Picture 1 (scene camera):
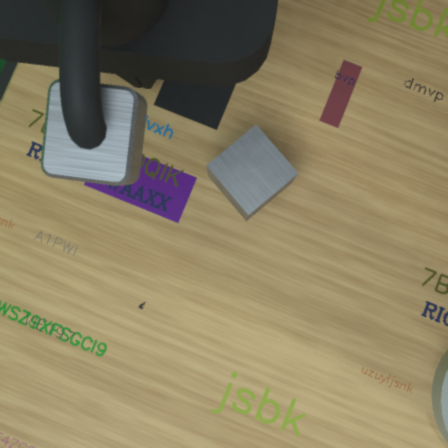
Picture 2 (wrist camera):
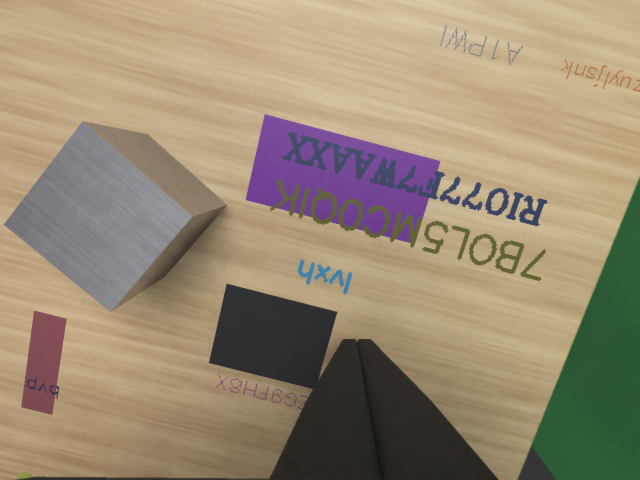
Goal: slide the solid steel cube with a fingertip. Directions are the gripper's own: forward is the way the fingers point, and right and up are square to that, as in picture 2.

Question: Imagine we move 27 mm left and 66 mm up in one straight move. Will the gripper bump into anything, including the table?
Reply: No

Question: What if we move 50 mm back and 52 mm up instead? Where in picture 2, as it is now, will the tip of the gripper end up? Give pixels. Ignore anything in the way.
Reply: [374, 243]

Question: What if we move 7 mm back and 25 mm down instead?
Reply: [357, 429]

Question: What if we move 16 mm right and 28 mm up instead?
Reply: [400, 283]
